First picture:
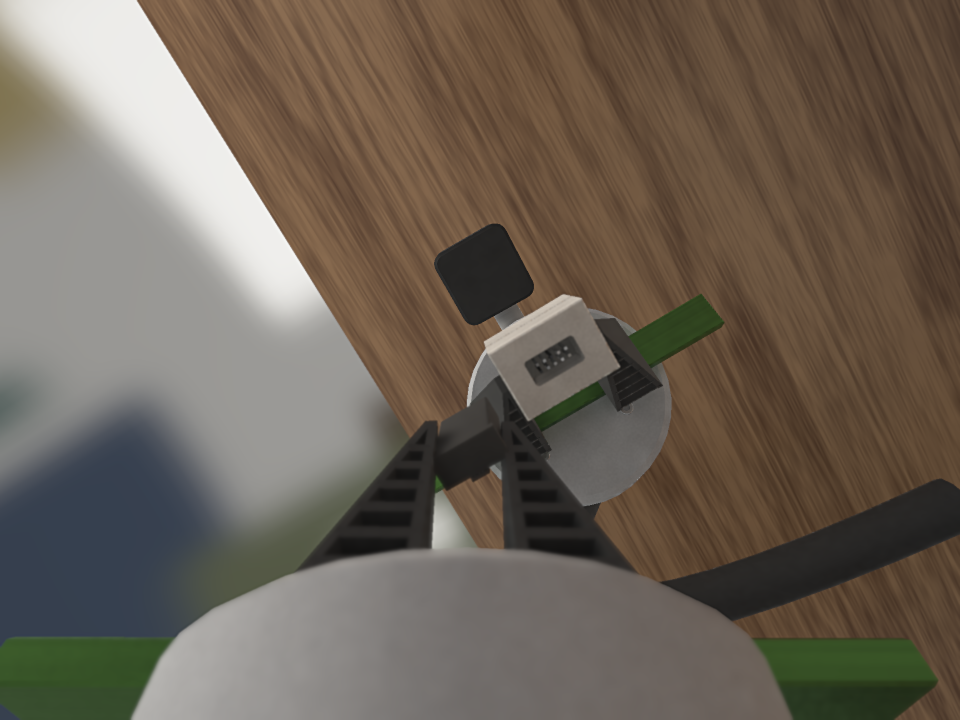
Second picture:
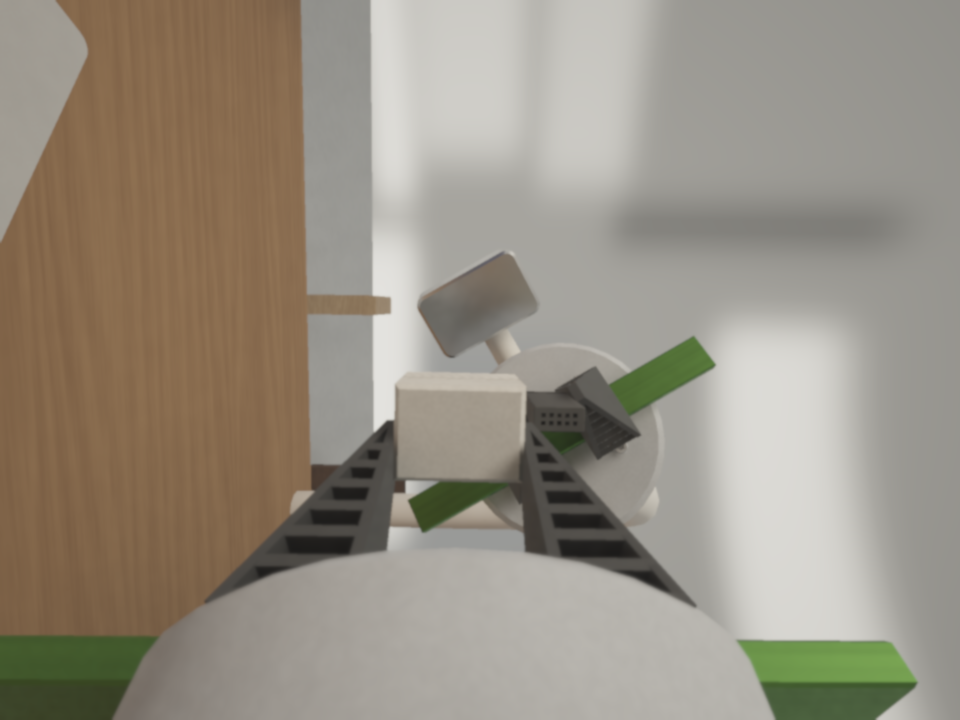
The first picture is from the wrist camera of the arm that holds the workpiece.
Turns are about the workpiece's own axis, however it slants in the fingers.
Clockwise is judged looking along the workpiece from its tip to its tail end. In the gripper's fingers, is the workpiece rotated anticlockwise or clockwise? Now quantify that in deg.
31.3 deg clockwise

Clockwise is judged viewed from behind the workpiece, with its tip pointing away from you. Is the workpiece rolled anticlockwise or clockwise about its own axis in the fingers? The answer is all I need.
Anticlockwise

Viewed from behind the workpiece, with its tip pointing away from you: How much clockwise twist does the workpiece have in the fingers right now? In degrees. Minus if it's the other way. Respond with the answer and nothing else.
-31.3
